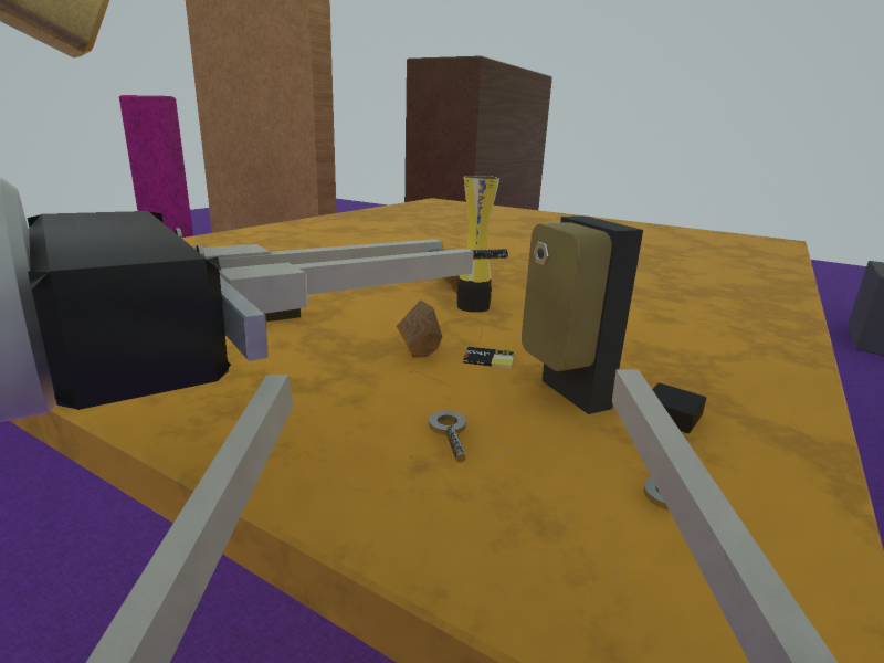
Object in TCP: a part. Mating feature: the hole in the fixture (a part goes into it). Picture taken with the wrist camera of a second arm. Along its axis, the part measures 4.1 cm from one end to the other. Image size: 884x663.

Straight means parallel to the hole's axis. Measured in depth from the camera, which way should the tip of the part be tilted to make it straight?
Away from the camera

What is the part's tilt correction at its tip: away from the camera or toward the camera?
The tip needs 12.6° away from the camera.

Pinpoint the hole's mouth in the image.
[540, 253]

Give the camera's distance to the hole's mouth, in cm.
28.4 cm

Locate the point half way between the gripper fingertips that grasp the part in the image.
[454, 255]

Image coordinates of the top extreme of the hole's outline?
[540, 248]

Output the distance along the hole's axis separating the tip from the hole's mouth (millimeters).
20.1 mm

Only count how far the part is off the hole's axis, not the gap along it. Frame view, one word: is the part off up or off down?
up

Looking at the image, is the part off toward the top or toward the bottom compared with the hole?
It's off toward the top of the image.

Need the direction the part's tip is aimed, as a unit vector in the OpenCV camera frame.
[0.98, -0.06, 0.20]

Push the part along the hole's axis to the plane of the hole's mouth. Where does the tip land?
[540, 251]

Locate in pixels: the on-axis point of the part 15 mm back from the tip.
[478, 254]

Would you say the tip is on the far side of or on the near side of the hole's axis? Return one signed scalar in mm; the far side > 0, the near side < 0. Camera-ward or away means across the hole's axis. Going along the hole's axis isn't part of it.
0.0

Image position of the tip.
[507, 253]
